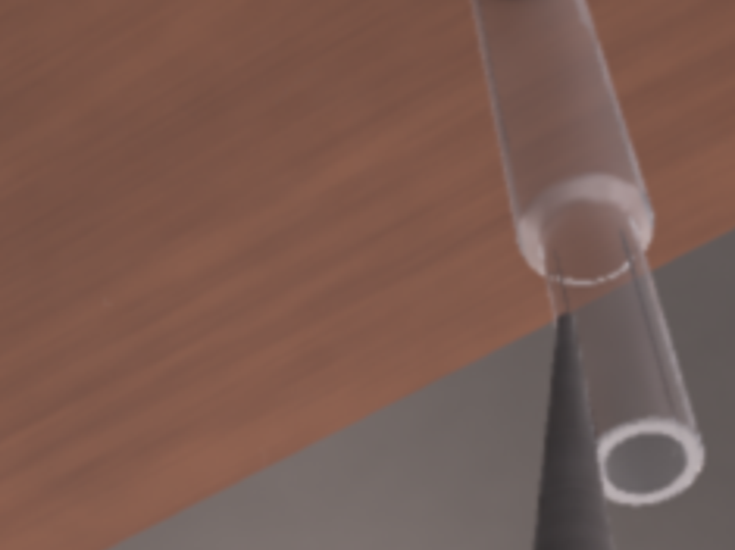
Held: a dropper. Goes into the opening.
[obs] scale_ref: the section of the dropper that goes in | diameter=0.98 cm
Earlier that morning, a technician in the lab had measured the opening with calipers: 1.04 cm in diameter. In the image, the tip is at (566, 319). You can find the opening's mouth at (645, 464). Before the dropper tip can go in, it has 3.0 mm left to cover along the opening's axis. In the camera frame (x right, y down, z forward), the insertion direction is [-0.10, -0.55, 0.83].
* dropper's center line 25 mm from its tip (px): (571, 497)
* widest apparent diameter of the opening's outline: 86 px
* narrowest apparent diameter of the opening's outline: 61 px
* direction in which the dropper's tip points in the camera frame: [0.02, -0.61, 0.79]
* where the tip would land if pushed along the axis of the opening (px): (562, 302)
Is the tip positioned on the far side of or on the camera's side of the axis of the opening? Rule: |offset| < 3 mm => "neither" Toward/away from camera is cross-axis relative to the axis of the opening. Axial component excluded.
camera's side
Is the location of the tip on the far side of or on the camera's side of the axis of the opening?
camera's side
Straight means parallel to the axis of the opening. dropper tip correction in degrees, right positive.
-7.4
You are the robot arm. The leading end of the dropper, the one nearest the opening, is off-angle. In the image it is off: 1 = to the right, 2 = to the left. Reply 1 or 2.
1
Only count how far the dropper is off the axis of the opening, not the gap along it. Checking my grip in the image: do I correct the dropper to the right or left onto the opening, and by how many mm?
Right, 5.0 mm
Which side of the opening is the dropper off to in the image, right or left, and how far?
Left, 5.0 mm
